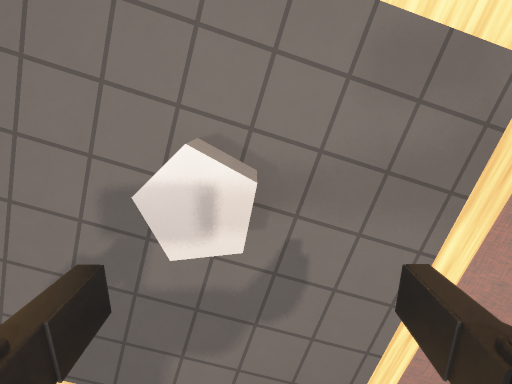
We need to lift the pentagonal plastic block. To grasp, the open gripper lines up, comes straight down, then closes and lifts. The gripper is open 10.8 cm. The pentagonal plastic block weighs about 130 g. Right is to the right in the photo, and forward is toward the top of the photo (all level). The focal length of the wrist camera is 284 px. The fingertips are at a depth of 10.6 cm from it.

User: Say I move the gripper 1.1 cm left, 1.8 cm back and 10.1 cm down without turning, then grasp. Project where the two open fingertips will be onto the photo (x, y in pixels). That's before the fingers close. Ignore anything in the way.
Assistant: (164, 226) and (312, 226)

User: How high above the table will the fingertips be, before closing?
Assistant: 0.8 cm

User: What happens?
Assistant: It's held firmly, and lifts cleanly.

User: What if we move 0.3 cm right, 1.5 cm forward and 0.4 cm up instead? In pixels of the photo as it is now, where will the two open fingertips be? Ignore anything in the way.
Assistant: (105, 257) and (418, 257)
